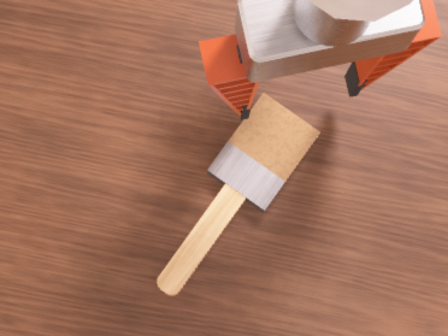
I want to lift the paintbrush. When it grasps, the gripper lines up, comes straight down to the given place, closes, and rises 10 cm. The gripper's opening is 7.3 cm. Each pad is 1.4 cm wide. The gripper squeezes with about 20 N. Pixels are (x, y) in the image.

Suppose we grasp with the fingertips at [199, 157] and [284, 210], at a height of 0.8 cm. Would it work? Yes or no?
Yes
